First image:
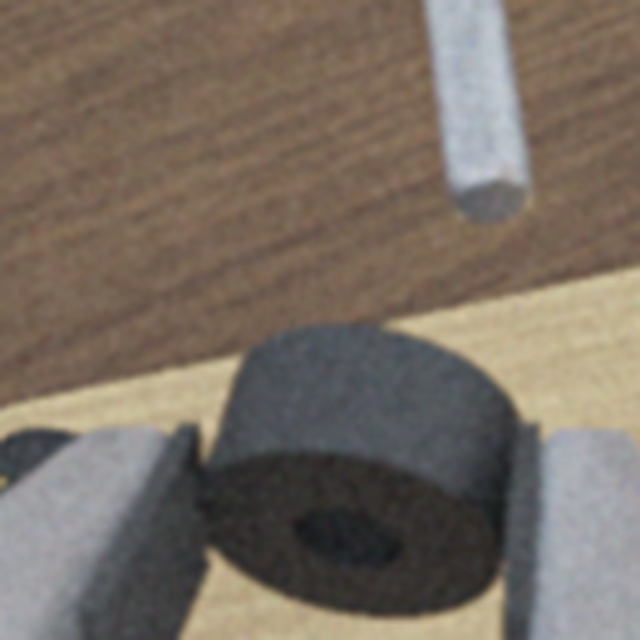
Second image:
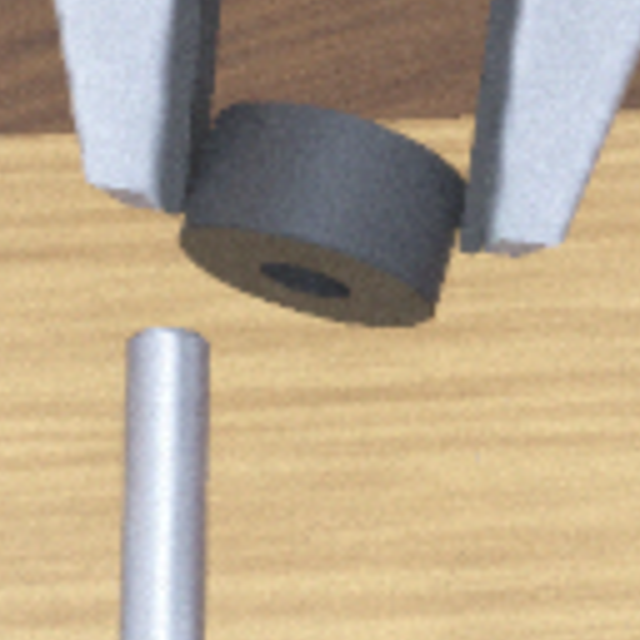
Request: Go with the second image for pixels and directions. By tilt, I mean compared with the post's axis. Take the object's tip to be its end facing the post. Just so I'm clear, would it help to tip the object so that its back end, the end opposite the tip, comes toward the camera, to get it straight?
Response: No
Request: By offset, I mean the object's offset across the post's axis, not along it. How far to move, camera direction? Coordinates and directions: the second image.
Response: 11.6 mm toward the camera.
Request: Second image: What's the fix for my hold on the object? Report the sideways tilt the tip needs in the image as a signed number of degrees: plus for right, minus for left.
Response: 15.4°
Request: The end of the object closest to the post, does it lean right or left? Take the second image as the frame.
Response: It leans left.
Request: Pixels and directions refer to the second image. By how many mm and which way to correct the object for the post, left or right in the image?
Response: 10.4 mm left
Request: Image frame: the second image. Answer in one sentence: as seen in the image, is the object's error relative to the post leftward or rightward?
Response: Its error is rightward.
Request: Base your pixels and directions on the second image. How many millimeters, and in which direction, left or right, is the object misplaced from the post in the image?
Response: 10.4 mm, right
